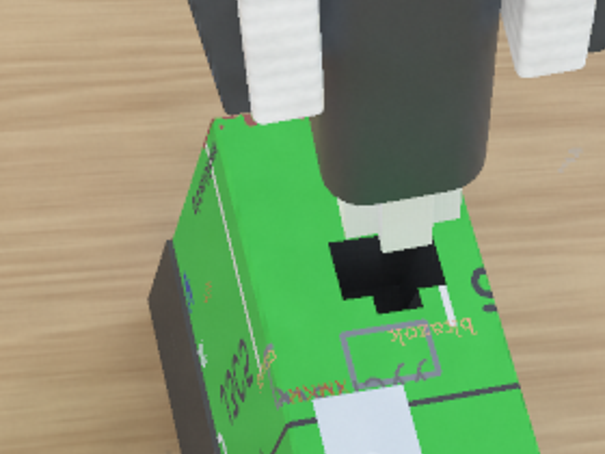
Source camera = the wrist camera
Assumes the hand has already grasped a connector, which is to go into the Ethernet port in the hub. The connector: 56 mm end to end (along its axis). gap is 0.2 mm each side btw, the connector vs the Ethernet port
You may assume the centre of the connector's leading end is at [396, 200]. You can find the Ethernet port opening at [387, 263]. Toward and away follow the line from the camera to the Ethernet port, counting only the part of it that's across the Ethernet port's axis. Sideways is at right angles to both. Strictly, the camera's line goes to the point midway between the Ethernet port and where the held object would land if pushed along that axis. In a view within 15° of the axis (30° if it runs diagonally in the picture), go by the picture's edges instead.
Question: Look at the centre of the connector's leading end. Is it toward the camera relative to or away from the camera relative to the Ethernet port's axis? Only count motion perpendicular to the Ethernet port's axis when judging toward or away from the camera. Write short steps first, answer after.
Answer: Bottom at [396, 200], Ethernet port at [387, 263]
Gap along the axis ≈ 18.1 mm
Pushed straight in, it lands at [357, 275]
Its miss has a component of 24.1 px toward the camera
Scale that way ≈ 8.19 px/mm
Offset = 24.1 / 8.19 = 2.9 mm
Answer: toward

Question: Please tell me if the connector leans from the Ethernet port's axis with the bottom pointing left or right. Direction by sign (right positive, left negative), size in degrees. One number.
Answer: +11

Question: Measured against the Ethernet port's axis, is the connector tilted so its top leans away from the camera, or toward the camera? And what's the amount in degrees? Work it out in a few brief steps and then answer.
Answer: Bottom at [396, 200]
30 mm back along its center line: [397, 58]
If it were straight, that would be at [474, 47]
The difference has a component of 40.1 px toward the camera
At about 9.37 px/mm, that's 40.1 / 9.37 = 4.3 mm
Its top leans asin(4.3 / 30) = 8° that way, so its bottom points away from the camera
Answer: toward, 8 degrees

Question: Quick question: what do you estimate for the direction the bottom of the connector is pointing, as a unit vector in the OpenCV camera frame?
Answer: [-0.03, 0.46, 0.89]

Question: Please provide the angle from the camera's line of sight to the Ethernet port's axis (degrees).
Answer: 29 degrees

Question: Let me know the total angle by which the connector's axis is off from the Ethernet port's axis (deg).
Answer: 13 degrees
